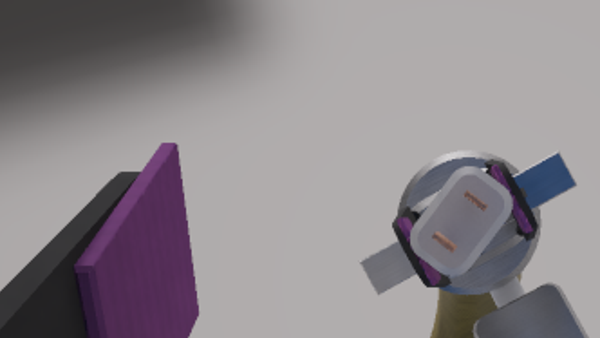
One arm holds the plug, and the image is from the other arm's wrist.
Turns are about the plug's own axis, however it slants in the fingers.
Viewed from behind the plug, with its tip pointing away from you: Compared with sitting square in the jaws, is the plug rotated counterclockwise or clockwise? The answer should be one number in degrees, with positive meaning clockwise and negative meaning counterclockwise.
+24
